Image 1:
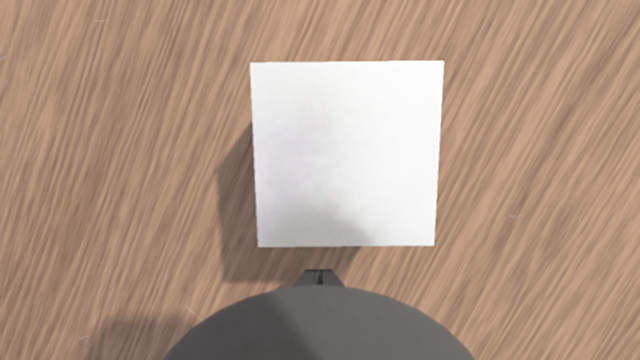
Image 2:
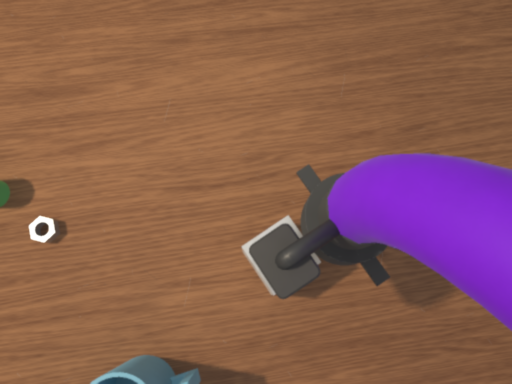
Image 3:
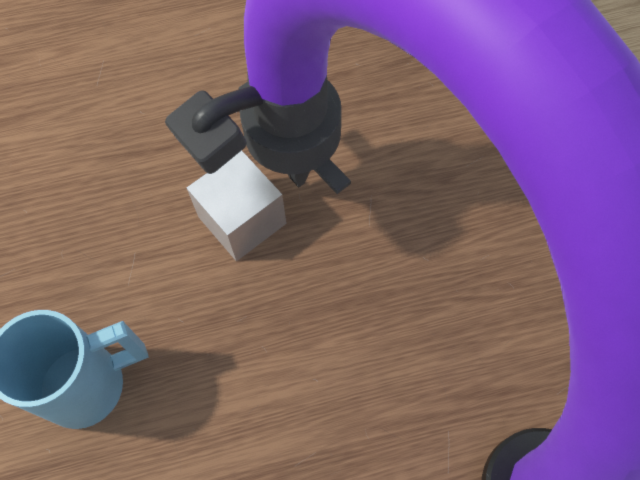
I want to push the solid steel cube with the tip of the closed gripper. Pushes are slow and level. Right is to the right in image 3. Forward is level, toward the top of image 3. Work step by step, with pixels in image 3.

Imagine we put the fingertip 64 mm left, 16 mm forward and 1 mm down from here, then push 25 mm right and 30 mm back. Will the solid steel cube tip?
Center of mass: (238, 206)
Path: (227, 167) to (254, 195)
The push is 15 mm up, and the edge of the base is 32 mm past the center of mass.
Tipping takes table friction over about 2.1, and most tables have less.
Answer: No
